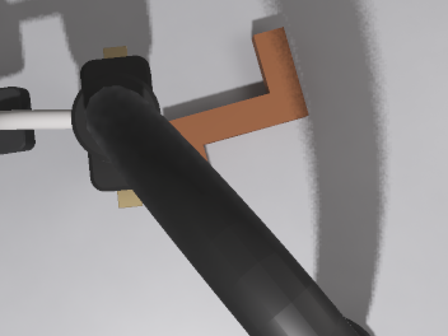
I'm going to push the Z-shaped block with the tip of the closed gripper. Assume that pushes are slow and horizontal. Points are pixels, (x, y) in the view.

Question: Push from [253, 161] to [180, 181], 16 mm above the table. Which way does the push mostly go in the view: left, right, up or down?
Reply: left

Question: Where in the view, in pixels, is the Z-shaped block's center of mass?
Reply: [235, 119]

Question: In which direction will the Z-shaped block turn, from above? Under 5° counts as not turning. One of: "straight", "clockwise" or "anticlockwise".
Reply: clockwise
